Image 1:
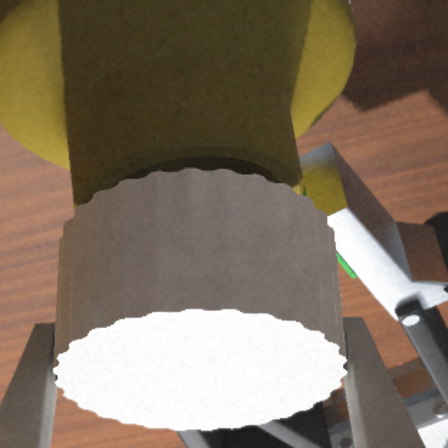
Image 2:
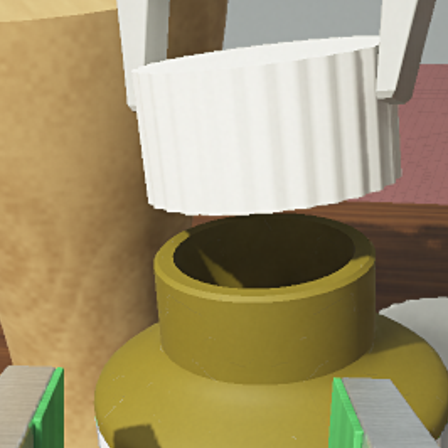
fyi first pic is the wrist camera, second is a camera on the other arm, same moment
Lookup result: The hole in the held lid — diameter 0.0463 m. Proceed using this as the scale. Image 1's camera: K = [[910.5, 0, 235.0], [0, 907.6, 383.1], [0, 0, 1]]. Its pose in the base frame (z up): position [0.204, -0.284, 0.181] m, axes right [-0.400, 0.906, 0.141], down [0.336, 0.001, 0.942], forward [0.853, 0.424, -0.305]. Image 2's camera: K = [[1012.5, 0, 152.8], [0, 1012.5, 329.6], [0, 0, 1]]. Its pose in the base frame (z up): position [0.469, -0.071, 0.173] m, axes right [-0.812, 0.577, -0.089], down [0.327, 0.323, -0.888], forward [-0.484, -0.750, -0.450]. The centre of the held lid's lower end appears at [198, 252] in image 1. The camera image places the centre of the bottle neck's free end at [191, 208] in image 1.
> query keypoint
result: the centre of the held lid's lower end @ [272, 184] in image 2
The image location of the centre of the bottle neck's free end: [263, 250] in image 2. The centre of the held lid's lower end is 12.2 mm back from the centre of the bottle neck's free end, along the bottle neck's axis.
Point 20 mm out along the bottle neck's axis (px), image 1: [204, 302]
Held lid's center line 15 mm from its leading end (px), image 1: [200, 324]
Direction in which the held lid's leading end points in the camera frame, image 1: [-0.04, -0.91, 0.40]
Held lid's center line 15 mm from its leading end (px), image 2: [265, 109]
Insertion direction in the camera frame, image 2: [0.09, 0.89, 0.45]
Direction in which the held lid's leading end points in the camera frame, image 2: [0.13, 0.94, 0.32]
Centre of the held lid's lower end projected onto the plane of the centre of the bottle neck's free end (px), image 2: [274, 241]
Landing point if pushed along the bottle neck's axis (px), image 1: [190, 194]

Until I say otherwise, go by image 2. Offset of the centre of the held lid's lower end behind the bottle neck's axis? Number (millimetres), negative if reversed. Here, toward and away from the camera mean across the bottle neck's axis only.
4.8

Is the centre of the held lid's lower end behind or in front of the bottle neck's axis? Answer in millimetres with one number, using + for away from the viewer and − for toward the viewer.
4.8

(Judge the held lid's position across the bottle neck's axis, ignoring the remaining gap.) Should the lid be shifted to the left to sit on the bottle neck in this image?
Yes

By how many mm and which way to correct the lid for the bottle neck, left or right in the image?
2.5 mm left

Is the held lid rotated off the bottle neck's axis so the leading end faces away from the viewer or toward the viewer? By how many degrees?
8 degrees toward

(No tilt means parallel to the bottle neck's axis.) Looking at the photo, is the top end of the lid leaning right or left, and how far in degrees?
Left, 3°

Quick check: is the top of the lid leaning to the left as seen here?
Yes.
